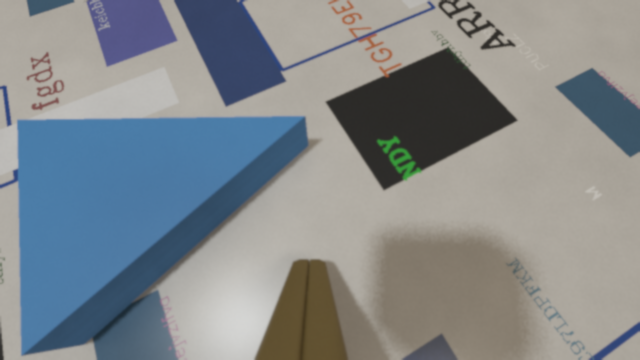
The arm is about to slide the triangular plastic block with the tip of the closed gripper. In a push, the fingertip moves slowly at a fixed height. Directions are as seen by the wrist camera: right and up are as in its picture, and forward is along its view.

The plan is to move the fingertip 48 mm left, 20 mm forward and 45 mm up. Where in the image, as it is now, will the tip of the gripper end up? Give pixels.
[181, 128]

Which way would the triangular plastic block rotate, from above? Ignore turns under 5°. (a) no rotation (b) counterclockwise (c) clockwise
b
